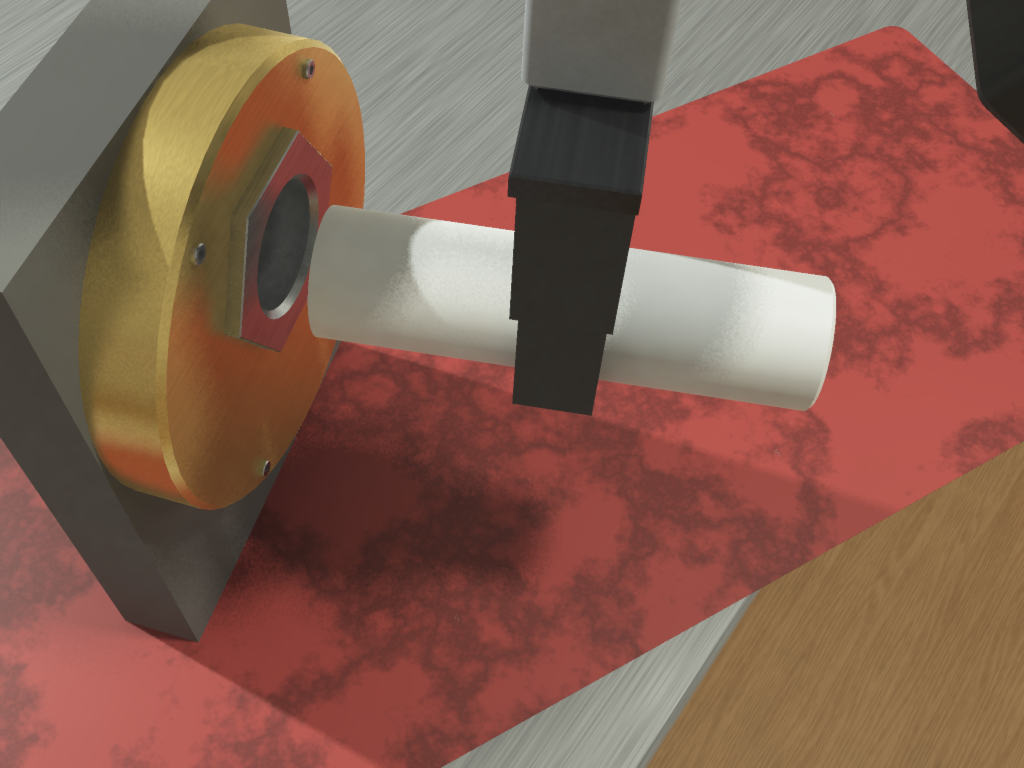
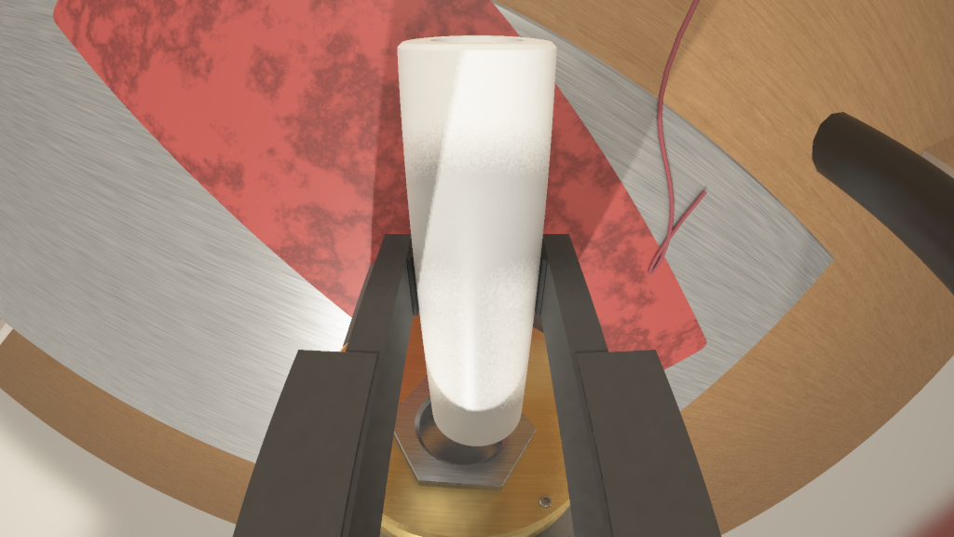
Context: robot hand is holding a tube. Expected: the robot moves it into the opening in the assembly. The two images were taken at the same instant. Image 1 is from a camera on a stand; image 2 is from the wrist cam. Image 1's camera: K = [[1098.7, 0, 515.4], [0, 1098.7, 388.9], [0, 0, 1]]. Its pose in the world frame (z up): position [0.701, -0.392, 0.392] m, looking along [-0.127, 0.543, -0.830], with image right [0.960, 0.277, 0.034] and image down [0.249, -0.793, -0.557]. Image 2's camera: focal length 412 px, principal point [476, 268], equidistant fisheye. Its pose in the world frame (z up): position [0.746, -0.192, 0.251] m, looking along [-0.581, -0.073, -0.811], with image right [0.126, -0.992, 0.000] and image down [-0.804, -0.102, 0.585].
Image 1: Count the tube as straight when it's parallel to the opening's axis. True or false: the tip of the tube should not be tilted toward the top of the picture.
False
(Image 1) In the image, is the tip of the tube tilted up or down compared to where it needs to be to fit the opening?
down
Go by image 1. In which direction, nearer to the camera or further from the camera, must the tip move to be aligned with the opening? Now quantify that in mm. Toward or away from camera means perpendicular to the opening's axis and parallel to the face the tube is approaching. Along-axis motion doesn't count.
Further, 2 mm
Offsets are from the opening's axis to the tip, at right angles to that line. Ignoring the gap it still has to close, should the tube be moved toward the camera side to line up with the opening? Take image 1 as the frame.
No
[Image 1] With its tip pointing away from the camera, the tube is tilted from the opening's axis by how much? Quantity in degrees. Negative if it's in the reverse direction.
-5
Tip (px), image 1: [326, 271]
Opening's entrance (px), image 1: [289, 247]
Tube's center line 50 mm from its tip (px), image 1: [500, 297]
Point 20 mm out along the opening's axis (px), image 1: [354, 263]
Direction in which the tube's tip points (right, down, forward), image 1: [-0.99, -0.15, 0.05]
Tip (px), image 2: [476, 408]
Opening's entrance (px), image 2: [462, 424]
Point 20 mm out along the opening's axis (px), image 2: [467, 399]
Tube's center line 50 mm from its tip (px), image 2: [476, 323]
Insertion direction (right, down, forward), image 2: [-0.13, 0.80, 0.58]
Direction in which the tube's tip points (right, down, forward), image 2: [0.00, 0.81, 0.58]
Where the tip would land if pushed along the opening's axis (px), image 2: [473, 424]
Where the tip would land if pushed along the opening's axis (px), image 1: [283, 260]
